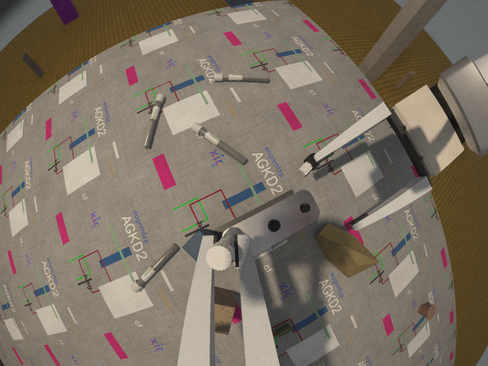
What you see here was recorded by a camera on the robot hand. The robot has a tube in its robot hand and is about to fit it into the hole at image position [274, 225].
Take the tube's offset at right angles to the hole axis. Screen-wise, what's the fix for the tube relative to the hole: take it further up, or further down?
Take it further up on the screen.
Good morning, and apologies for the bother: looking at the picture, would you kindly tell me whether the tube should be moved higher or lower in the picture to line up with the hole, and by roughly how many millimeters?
Higher, by 6 mm
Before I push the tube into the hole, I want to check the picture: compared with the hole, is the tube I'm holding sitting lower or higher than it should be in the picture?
lower
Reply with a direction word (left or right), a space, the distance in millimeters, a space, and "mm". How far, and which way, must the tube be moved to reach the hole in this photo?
right 37 mm
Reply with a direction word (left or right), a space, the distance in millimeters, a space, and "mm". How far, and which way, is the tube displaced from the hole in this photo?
left 37 mm
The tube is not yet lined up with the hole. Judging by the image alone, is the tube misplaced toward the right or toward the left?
Toward the left
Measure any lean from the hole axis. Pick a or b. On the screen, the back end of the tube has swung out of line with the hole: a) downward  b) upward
a
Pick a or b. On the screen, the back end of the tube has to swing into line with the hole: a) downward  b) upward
b
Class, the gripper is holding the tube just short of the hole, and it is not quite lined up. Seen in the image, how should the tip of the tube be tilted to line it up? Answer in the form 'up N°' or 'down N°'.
down 7°
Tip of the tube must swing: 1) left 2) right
1
